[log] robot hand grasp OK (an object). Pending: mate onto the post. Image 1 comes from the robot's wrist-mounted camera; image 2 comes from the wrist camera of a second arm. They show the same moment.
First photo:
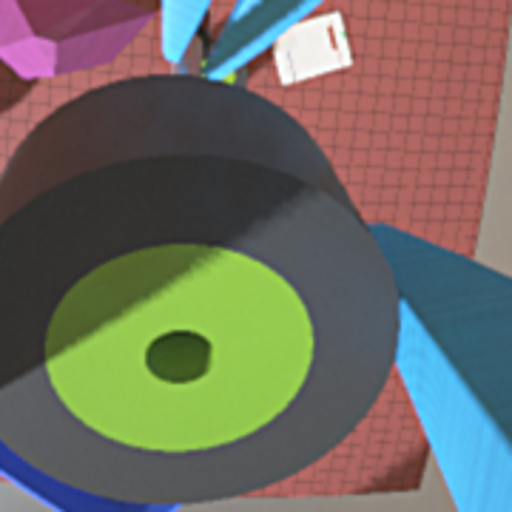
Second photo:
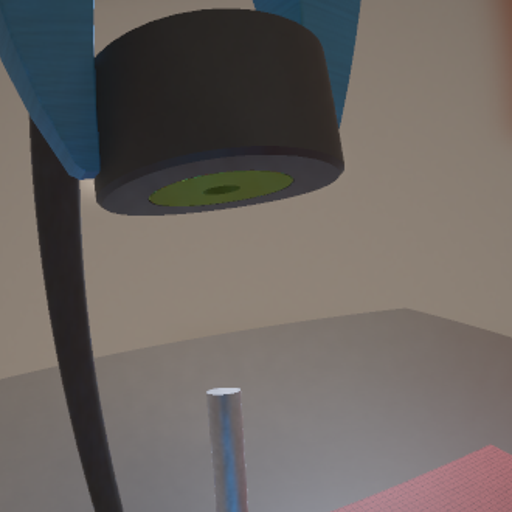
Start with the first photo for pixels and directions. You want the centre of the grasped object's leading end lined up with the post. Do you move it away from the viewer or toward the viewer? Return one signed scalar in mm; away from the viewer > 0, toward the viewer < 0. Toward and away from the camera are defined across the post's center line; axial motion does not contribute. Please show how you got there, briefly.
The first photo: leading end at [168, 238], post at [181, 146]
The second photo: leading end at [221, 190], post at [223, 390]
Let g be the gap along the axis, d the offset away from the first photo's camera, and s the offset to the right in the first photo
s ≈ -0.6 mm
In the first photo it looks 9.4 mm out along the axis: 0.39 g + 0.92 d + 0.01 s = 9.4
In the second photo it looks 29.2 mm out along the axis: 0.98 g + 0.18 d - 0.07 s = 29.2
Solving: g = 30.2 mm, d = -2.6 mm
Final answer: 2.6
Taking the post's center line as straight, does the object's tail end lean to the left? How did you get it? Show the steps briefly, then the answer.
Leading end at [168, 238]
10 mm back along its center line: [173, 291]
If it were straight, that would be at [163, 292]
The difference has a component of 9.6 px to the right
At about 11.23 px/mm, that's 9.6 / 11.23 = 0.9 mm
Its tail end leans asin(0.9 / 10) = 5° that way, so its leading end points to the left
Final answer: no
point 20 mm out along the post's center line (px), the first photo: [176, 214]
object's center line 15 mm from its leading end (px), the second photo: [208, 99]
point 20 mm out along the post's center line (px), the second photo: [214, 259]
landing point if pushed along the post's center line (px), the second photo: [233, 392]
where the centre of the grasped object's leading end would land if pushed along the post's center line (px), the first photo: [177, 130]
